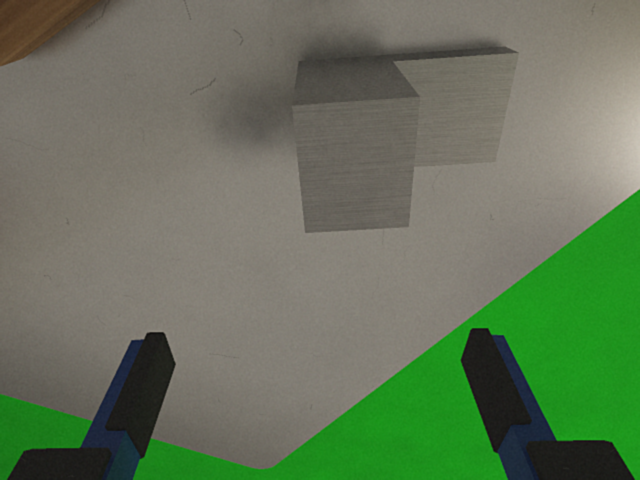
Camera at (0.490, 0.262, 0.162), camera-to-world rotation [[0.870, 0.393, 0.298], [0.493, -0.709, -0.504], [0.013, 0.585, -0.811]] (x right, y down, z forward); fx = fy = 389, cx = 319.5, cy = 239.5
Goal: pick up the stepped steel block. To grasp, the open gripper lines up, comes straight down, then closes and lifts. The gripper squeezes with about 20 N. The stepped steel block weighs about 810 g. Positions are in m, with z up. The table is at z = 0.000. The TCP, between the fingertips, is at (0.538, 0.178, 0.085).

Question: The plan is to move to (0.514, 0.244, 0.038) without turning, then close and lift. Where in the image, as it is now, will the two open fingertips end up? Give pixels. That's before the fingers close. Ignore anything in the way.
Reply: (207, 71) and (506, 69)

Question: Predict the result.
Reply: It's held firmly, and lifts cleanly.

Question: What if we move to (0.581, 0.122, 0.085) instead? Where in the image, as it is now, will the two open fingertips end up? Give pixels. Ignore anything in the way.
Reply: (233, 458) and (451, 455)

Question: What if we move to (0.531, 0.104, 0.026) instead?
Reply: (150, 334) and (323, 332)

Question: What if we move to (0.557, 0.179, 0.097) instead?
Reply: (225, 401) and (531, 397)

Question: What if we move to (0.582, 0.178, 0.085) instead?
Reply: (300, 389) and (564, 385)

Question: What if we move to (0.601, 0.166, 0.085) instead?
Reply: (329, 420) and (572, 416)

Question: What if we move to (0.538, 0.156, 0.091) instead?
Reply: (145, 402) and (424, 398)
